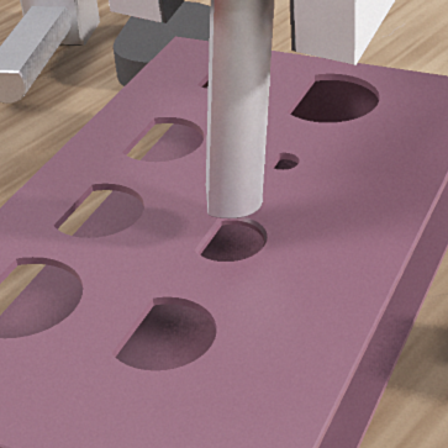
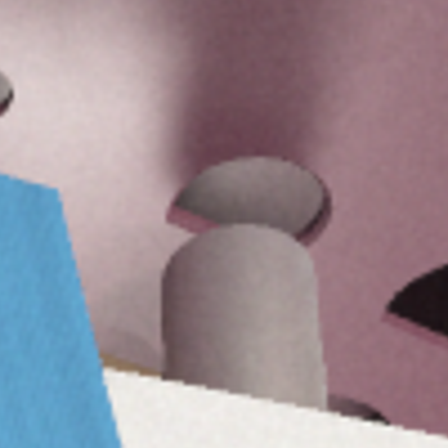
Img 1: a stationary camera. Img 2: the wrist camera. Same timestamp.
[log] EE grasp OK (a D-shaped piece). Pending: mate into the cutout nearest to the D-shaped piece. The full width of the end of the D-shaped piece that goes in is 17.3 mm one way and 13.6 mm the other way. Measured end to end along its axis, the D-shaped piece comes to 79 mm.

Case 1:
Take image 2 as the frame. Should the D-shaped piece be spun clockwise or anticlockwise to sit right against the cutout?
clockwise
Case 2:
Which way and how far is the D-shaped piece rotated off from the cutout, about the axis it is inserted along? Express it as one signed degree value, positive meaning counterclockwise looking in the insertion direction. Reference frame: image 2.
+27°
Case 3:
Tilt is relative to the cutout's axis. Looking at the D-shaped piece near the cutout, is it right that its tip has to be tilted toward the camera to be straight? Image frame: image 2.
Yes
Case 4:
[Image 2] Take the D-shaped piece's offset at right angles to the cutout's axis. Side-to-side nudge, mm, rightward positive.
2.0 mm
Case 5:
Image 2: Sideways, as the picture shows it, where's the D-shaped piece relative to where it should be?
Too far left
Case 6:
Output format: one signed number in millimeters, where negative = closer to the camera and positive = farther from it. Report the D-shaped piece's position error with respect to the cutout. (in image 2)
-0.8
